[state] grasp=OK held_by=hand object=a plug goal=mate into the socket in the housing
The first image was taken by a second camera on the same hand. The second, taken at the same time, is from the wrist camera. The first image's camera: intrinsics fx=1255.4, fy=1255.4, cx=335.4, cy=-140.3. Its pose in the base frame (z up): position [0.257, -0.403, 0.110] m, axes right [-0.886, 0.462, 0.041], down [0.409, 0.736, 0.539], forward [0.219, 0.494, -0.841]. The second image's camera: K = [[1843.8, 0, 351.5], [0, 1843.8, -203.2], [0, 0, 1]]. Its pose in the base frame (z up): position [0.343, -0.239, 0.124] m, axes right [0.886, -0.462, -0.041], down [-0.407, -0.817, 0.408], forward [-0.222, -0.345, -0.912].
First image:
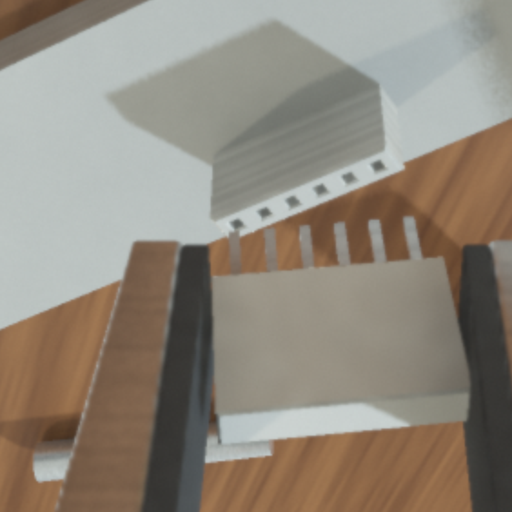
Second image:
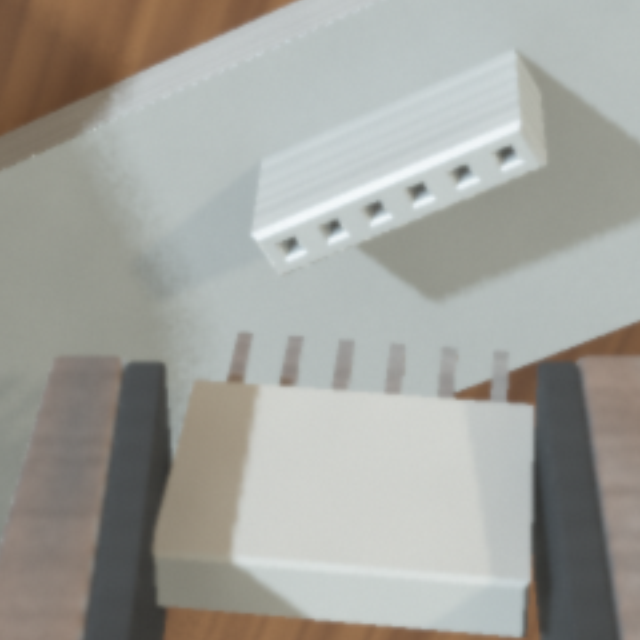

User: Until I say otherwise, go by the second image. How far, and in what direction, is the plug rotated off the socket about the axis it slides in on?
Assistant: 29 degrees clockwise
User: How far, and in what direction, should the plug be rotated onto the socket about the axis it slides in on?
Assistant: 29 degrees counterclockwise
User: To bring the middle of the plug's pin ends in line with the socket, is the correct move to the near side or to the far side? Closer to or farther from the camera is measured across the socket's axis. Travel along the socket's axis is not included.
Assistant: near side
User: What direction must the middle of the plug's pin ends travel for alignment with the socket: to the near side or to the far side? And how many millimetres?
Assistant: 5.4 mm to the near side
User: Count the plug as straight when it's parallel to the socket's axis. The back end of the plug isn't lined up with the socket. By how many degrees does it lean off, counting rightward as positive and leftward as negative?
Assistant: -4°
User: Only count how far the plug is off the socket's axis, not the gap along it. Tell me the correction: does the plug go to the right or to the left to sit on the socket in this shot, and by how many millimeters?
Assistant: To the right, 1.3 millimeters
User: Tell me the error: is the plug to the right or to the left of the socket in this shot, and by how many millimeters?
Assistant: To the left, 1.3 millimeters
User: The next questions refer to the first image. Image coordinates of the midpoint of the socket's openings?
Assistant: x=305, y=196
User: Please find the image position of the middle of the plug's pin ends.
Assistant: x=321, y=227
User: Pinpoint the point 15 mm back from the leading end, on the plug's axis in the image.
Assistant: x=337, y=357
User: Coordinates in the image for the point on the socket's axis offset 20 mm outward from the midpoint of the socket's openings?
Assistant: x=310, y=357
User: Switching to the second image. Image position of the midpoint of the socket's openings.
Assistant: x=397, y=203
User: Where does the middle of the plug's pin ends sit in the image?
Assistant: x=372, y=347
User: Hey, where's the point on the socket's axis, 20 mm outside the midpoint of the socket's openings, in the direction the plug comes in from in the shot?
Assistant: x=391, y=401
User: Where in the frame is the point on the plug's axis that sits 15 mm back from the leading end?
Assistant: x=349, y=515
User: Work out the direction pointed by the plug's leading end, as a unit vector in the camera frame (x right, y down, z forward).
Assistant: [0.10, -0.41, 0.90]
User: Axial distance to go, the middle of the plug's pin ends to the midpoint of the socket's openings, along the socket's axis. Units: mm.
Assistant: 9.0 mm
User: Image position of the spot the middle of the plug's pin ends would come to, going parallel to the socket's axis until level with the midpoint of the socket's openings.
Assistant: x=376, y=263
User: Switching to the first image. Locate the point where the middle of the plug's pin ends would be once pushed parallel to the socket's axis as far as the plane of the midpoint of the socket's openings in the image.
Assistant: x=319, y=161
